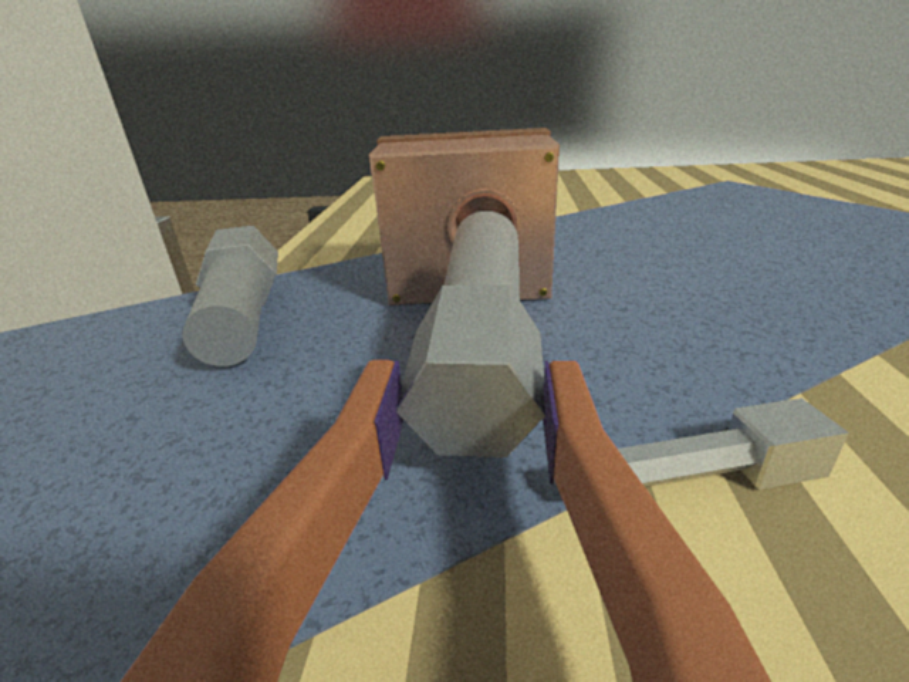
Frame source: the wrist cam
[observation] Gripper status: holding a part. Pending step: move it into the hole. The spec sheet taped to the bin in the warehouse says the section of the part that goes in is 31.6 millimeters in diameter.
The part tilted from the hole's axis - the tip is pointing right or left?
Right
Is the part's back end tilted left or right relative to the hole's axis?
Left
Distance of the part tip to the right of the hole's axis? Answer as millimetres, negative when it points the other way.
-0.2
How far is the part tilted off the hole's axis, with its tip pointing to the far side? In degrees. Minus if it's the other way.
-6.3
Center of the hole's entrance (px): [484, 227]
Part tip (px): [486, 241]
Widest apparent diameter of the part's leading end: 63 px
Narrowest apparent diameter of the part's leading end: 58 px
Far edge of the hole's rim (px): [488, 254]
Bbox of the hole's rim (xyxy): [454, 197, 513, 255]
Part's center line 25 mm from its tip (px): [483, 265]
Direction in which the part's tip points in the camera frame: [0.09, -0.60, 0.80]
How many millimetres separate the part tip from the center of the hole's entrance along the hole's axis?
Can't tell exactly at this size: probably 13 to 41 mm. A closer look would help.
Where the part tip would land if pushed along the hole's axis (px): [483, 227]
